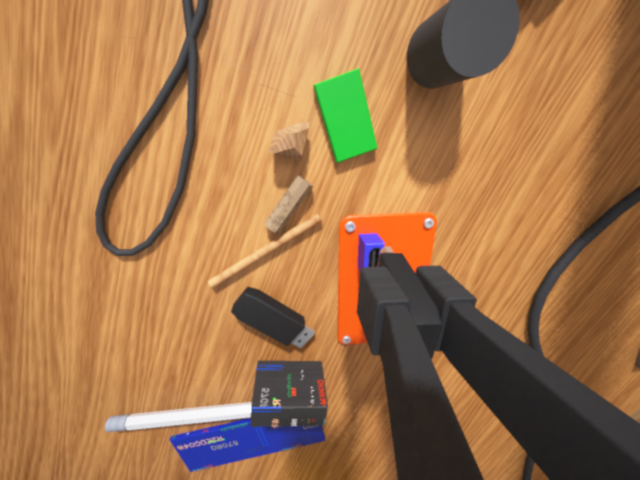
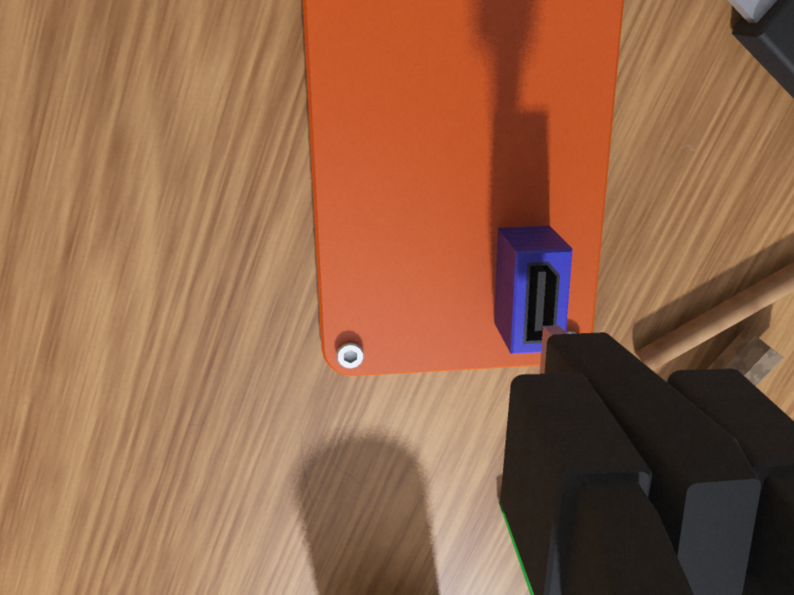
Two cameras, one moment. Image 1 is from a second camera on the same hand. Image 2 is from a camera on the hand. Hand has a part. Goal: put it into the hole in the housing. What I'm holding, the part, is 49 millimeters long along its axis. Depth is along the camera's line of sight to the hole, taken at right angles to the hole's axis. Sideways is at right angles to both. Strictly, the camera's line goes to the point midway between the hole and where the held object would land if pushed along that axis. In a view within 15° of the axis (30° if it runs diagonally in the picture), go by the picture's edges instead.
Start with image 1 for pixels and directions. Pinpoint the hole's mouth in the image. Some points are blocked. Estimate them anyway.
(373, 261)
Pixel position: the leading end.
(383, 259)
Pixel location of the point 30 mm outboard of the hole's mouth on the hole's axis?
(394, 294)
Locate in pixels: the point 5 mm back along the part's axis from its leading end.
(386, 265)
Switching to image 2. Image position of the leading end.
(552, 365)
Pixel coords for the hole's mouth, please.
(541, 303)
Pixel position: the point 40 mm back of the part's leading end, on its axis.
(672, 496)
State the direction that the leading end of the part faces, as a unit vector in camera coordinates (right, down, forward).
[-0.15, -0.30, 0.94]
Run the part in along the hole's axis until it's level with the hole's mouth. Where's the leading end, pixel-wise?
(535, 337)
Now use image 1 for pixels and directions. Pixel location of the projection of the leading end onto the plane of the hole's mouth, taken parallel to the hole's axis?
(376, 249)
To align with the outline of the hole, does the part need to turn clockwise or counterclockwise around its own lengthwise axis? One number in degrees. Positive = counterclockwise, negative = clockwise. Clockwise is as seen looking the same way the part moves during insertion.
+2
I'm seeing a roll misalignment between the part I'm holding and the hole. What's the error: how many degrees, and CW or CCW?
2° CW
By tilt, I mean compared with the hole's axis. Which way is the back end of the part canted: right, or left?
It's canted left.
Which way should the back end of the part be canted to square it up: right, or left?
It should be canted right.
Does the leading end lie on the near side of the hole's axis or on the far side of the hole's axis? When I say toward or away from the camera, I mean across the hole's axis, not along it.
near side
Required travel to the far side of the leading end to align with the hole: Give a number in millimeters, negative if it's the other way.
+4.9
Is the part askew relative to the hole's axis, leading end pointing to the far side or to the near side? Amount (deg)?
near side, 2°
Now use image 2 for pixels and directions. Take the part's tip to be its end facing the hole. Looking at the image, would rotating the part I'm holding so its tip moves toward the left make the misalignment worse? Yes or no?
Yes
